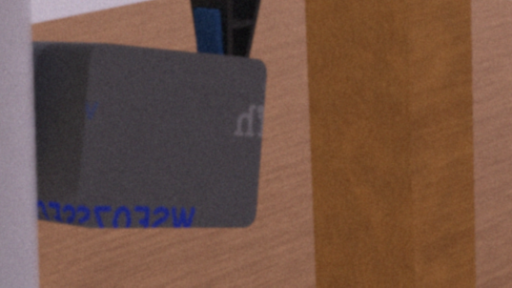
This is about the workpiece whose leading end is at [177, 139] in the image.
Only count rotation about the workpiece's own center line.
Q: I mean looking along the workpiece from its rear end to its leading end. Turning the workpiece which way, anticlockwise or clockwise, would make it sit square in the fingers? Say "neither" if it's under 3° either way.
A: Clockwise
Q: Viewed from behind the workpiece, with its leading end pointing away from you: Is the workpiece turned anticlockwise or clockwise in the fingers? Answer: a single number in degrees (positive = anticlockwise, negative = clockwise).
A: 15
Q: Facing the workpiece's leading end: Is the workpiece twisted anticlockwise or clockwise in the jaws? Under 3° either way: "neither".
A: Clockwise
